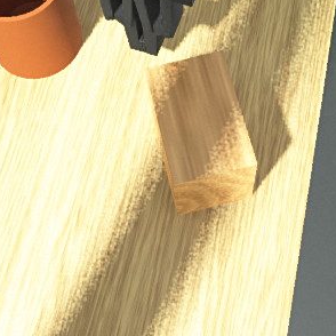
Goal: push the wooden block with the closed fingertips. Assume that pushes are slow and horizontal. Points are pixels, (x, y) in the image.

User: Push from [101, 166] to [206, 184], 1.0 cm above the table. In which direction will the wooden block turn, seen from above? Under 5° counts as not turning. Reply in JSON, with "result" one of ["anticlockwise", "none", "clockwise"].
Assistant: {"result": "anticlockwise"}
